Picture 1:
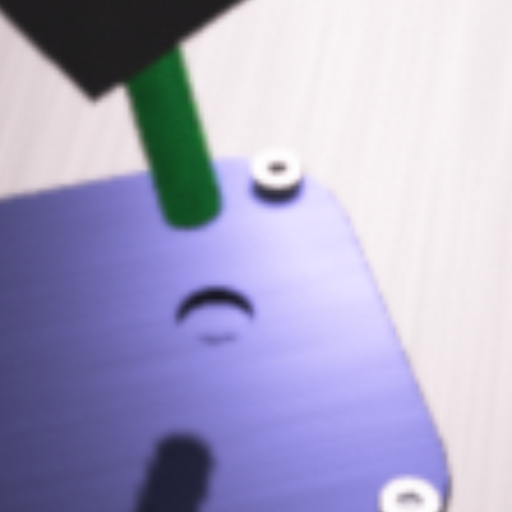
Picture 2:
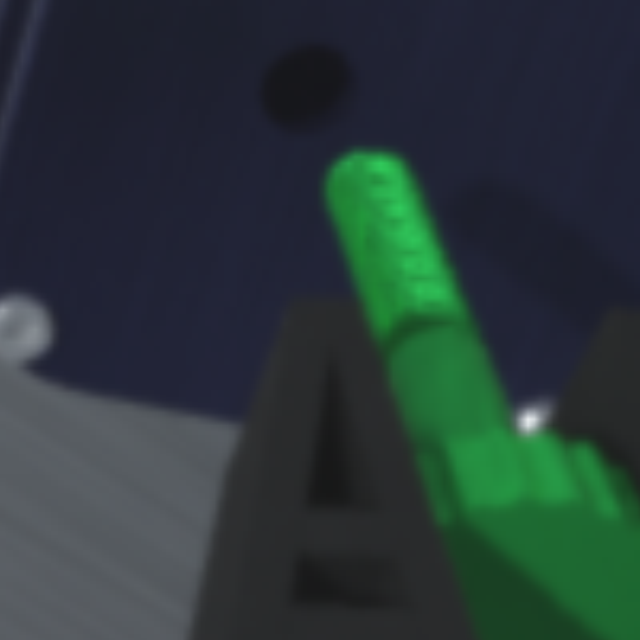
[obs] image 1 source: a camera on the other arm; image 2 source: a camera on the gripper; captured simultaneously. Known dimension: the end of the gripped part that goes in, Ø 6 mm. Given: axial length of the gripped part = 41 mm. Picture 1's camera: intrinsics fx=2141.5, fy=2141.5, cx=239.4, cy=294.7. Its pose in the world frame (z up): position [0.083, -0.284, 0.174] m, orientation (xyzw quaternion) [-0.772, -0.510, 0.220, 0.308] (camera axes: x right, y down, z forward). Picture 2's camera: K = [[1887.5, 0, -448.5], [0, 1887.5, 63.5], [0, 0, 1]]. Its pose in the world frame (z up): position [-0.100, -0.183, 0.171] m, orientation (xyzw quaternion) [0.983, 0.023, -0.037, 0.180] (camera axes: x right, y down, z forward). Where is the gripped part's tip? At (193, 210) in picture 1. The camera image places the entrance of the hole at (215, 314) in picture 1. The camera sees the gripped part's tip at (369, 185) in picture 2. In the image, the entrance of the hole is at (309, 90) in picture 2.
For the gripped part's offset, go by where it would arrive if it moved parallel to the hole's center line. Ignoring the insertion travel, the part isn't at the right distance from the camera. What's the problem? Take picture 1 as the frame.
It's too close to the camera.
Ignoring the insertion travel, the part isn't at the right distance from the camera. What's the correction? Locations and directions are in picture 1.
Move it farther from the camera.
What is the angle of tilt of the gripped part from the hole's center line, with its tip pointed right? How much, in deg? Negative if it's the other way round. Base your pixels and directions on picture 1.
10
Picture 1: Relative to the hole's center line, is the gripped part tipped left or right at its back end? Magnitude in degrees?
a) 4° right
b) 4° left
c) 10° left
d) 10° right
c
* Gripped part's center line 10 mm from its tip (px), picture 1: (169, 126)
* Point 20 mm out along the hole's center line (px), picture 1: (207, 156)
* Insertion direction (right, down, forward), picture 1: [0.03, 0.70, 0.71]
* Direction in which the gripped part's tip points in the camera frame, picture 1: [0.20, 0.70, 0.68]
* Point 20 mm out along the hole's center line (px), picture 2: (395, 196)
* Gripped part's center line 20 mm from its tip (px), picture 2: (433, 355)
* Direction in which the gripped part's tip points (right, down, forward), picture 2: [0.17, -0.48, 0.86]
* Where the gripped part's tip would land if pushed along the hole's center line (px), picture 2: (310, 110)
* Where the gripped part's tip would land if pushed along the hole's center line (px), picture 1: (200, 321)
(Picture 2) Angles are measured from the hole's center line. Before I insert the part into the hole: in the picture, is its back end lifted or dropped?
Dropped
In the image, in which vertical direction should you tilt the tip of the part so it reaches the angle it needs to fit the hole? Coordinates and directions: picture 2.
Down
